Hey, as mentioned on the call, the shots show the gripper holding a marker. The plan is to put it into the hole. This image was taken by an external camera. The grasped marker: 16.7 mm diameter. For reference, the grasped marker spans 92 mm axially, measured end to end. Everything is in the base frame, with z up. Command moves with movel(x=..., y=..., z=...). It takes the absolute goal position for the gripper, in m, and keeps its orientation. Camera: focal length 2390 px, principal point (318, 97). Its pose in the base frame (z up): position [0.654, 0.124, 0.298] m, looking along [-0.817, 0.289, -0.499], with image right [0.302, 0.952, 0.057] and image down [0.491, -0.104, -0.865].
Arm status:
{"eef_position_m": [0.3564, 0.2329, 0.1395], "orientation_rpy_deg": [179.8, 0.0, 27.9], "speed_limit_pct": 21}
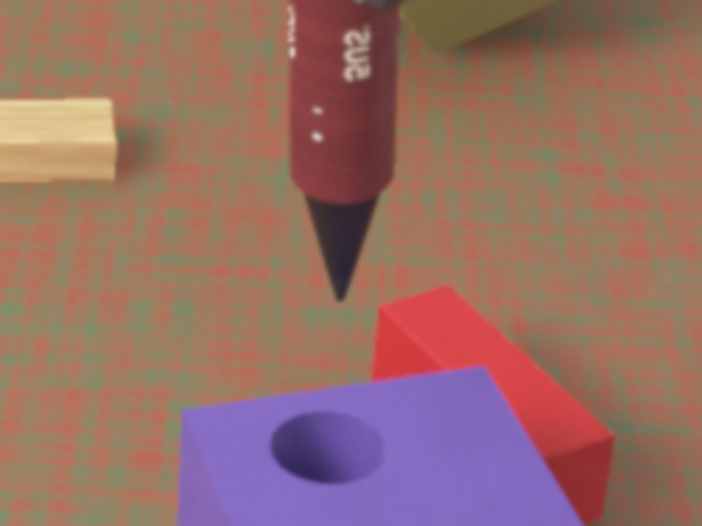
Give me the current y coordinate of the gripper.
0.2329 m
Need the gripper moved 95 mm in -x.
movel(x=0.2614, y=0.2329, z=0.1395)
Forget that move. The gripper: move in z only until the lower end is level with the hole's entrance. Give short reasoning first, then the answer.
Now at [0.3564, 0.2329, 0.1395]
Move by [0.0000, 0.0000, -0.0296]
x: 0.3564 + 0.0000 = 0.3564
y: 0.2329 + 0.0000 = 0.2329
z: 0.1395 - 0.0296 = 0.1099
=> movel(x=0.3564, y=0.2329, z=0.1099)
